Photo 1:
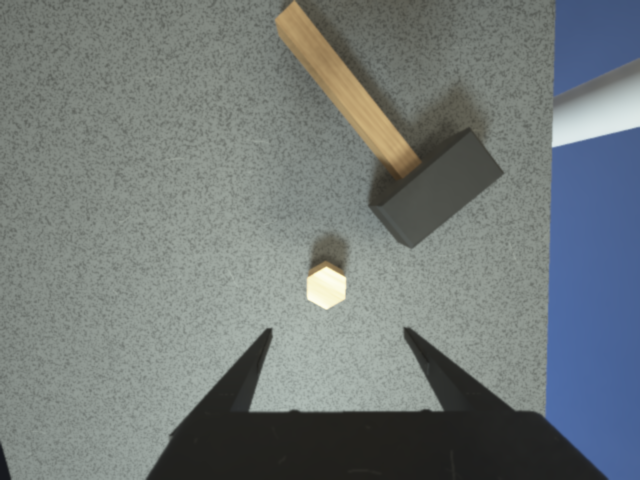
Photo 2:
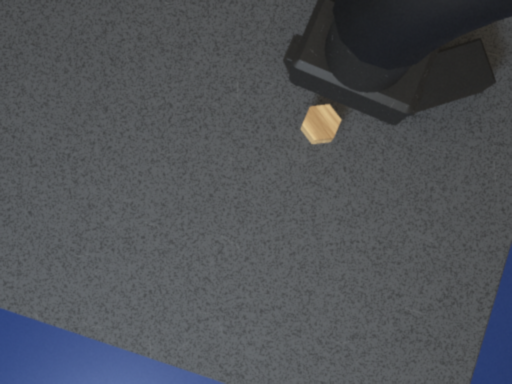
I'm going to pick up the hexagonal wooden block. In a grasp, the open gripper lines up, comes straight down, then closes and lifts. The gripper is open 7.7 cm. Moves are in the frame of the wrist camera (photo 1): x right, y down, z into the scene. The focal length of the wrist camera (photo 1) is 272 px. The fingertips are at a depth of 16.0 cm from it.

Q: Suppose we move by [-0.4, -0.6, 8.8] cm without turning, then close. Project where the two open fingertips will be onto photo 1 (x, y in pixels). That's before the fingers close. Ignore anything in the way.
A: [285, 293] and [369, 292]

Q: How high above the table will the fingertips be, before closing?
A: 3.2 cm

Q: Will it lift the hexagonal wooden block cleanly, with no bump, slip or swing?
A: No
